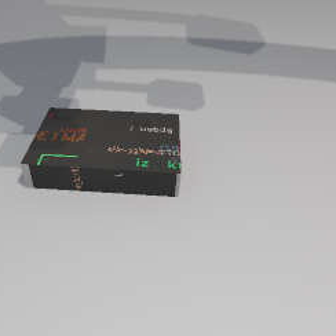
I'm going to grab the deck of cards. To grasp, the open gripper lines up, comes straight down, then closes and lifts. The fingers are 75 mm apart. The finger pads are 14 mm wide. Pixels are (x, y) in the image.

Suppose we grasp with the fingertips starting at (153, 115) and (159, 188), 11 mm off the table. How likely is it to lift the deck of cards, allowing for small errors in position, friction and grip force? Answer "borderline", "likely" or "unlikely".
likely
